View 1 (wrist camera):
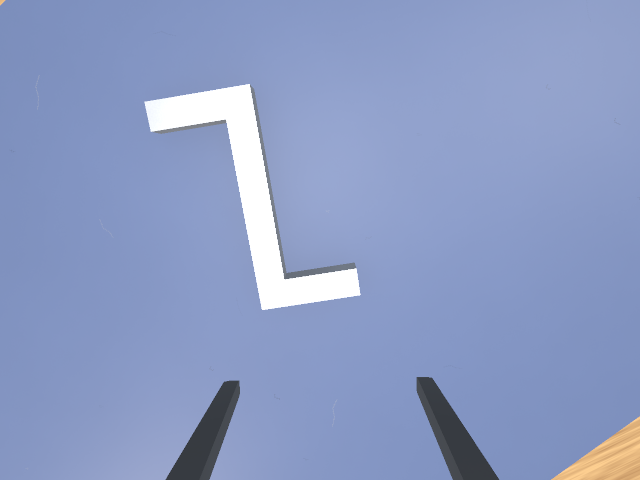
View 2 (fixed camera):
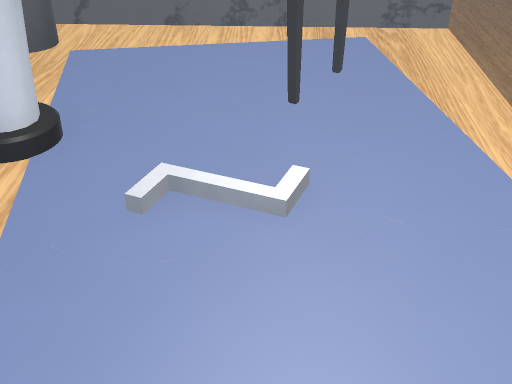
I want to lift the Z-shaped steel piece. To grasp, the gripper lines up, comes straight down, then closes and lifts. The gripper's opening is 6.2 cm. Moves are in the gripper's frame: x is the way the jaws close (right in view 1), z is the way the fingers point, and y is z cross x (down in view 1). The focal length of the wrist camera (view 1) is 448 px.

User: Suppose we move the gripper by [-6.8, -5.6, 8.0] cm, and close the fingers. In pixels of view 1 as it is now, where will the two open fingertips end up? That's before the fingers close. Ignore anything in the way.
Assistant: [129, 210] and [251, 207]

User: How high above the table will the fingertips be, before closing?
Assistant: 0.9 cm

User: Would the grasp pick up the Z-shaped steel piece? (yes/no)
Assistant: no
